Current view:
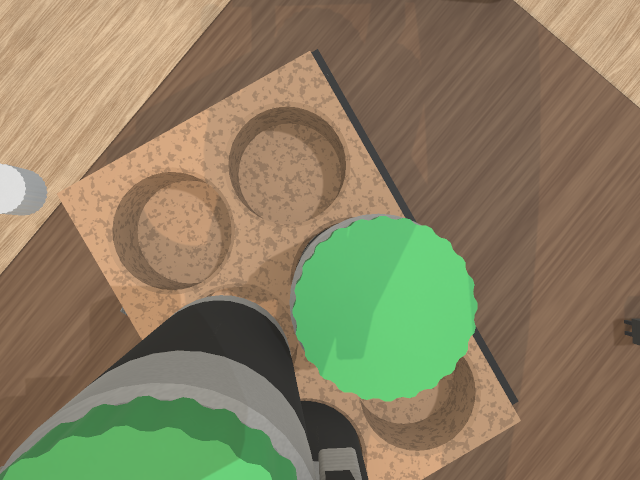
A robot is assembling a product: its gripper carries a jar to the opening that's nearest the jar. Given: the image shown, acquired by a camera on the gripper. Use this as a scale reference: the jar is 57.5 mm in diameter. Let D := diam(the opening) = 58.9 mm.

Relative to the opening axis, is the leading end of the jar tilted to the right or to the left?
left

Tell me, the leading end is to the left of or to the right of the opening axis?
left

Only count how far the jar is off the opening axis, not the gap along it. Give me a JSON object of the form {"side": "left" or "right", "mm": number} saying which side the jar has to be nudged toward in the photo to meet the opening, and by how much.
{"side": "right", "mm": 1.3}

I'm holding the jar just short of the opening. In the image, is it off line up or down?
up

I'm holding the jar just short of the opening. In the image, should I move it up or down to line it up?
down

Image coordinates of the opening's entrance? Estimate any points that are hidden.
[238, 346]

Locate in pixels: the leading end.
[222, 362]

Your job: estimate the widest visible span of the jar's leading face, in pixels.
130 px

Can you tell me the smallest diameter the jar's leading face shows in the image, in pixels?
125 px

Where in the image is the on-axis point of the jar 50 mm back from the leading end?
[207, 406]

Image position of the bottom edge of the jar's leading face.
[222, 426]

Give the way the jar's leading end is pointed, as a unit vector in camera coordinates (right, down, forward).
[-0.11, -0.01, 0.99]

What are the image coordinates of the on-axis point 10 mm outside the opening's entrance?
[234, 351]

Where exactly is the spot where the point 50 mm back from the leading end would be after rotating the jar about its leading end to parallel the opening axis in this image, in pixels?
[193, 405]

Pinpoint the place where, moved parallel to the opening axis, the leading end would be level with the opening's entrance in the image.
[235, 343]
